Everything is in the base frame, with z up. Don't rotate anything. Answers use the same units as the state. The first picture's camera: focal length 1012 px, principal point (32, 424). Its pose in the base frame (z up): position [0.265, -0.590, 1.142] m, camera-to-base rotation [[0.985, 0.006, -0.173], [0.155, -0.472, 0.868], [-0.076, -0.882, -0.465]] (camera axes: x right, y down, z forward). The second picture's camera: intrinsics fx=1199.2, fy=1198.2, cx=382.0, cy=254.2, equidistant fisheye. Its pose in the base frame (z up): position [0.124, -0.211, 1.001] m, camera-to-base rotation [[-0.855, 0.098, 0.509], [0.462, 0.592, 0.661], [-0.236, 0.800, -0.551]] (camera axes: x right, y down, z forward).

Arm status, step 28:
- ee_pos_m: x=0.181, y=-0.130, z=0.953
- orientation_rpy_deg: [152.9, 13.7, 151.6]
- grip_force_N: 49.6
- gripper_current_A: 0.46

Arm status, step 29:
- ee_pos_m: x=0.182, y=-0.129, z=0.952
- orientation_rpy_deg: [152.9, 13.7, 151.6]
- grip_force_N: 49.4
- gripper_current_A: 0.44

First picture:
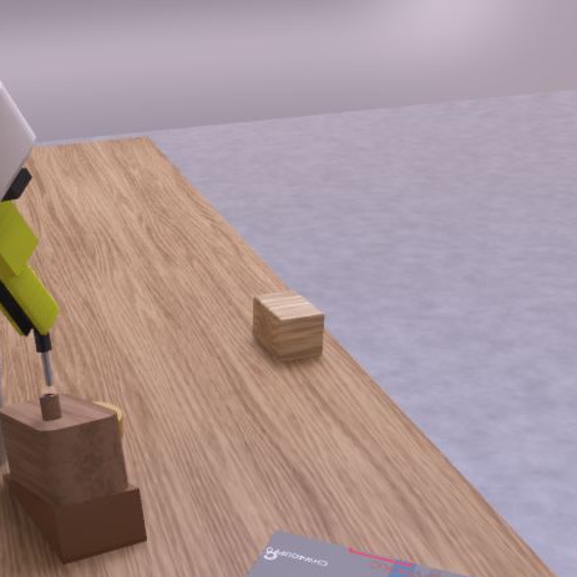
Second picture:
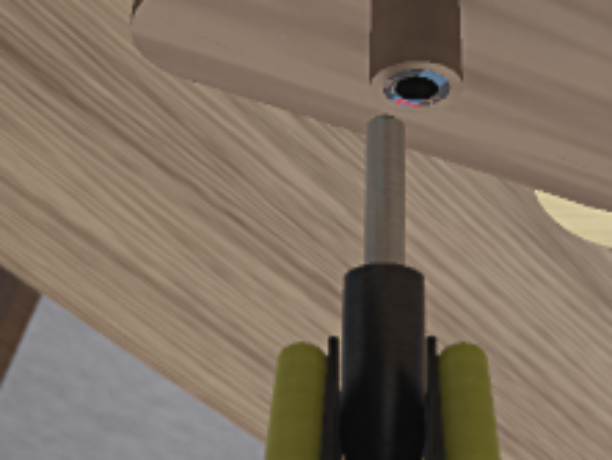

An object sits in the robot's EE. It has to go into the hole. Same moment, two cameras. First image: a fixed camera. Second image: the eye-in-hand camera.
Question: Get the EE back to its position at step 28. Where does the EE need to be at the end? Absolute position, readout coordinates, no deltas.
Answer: x=0.181, y=-0.130, z=0.953
